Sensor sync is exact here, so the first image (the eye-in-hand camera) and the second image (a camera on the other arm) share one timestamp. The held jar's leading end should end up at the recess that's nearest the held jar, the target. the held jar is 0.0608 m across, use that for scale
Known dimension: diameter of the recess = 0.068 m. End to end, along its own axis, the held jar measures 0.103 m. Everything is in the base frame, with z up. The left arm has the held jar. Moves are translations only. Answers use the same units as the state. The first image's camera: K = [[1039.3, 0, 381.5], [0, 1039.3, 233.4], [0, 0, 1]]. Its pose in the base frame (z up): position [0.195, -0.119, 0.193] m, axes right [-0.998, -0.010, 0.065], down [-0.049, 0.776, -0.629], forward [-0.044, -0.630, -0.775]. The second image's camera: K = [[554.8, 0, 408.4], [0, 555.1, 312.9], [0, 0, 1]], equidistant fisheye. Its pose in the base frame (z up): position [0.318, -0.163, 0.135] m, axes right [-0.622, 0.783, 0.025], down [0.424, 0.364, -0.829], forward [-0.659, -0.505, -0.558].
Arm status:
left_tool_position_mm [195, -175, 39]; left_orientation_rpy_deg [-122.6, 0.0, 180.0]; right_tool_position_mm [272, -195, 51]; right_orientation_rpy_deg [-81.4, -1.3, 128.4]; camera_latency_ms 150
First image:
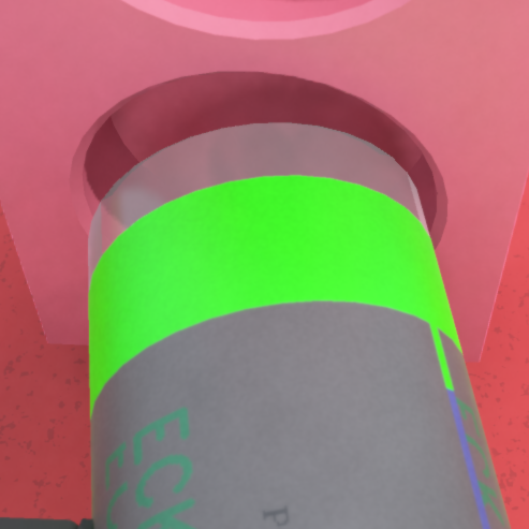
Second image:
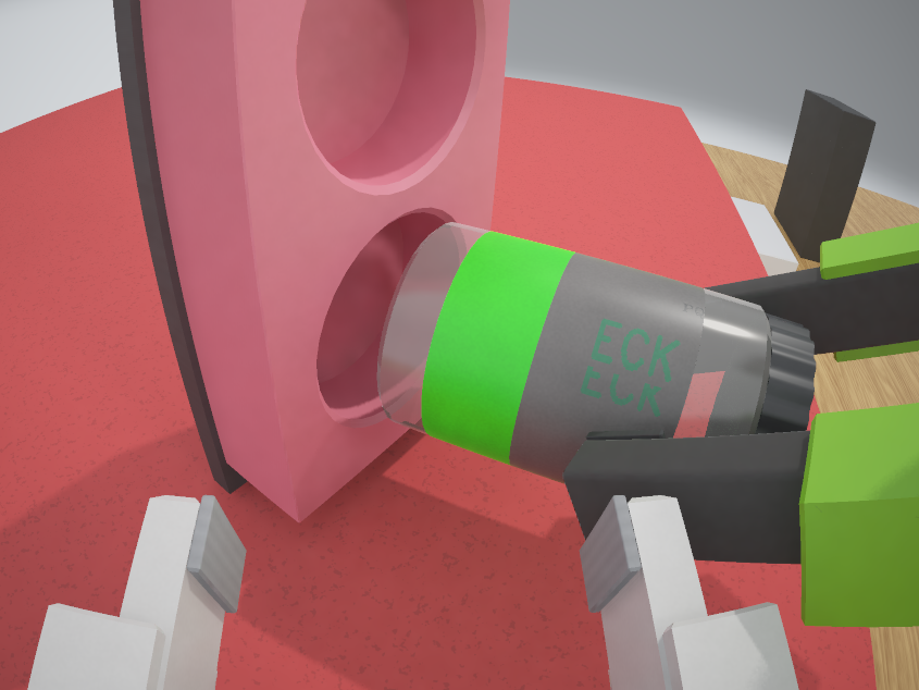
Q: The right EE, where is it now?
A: [272, -195, 51]

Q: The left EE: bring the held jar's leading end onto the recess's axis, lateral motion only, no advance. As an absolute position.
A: [195, -175, 35]

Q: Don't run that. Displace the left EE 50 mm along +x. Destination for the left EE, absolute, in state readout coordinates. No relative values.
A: [245, -175, 39]
